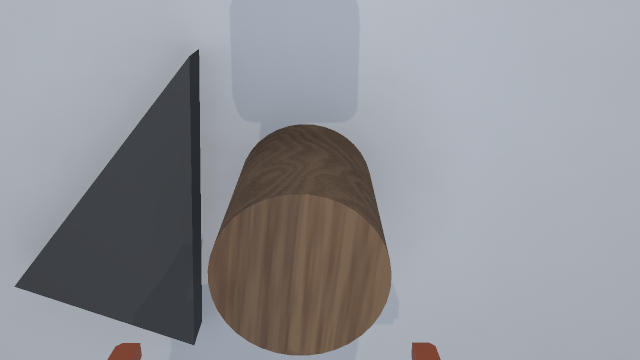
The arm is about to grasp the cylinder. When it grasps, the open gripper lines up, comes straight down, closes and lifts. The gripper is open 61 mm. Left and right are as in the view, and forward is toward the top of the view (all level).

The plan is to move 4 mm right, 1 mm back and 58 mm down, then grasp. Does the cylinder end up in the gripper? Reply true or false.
true
